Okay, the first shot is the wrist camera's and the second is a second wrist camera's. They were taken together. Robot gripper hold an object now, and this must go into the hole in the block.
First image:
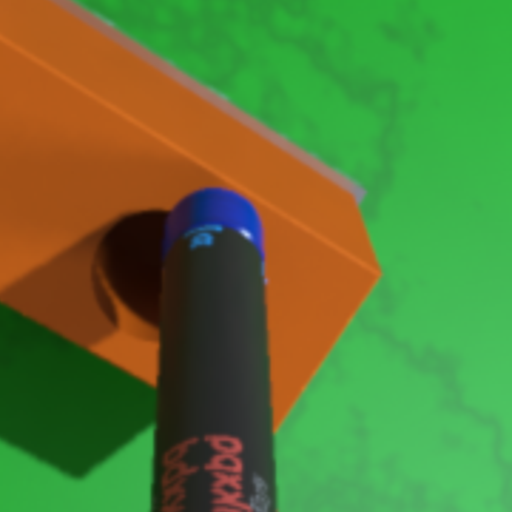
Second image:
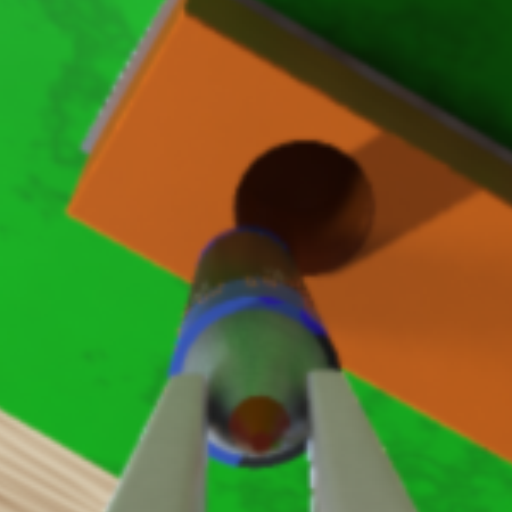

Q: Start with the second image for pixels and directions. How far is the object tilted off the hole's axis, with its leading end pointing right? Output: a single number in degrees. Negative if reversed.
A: -1
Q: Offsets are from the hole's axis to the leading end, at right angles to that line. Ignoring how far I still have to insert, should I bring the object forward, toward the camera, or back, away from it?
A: I should bring it forward.
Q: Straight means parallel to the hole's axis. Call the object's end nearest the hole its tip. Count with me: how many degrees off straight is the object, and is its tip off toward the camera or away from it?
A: 12 degrees, away from the camera.
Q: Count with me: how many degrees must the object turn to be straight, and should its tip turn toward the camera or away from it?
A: 12 degrees, toward the camera.
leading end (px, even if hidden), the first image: (213, 231)
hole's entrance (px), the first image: (158, 277)
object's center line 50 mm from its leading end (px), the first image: (213, 422)
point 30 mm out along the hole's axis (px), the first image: (151, 344)
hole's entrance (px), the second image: (304, 209)
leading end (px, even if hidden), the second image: (245, 275)
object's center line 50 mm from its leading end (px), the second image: (249, 315)
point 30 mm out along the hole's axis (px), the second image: (313, 266)
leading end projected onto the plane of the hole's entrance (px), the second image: (245, 265)
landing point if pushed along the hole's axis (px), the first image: (213, 221)
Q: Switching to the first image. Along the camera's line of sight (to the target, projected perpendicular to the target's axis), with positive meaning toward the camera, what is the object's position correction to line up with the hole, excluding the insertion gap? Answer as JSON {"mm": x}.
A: {"mm": -9.3}
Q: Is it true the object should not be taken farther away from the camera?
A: No
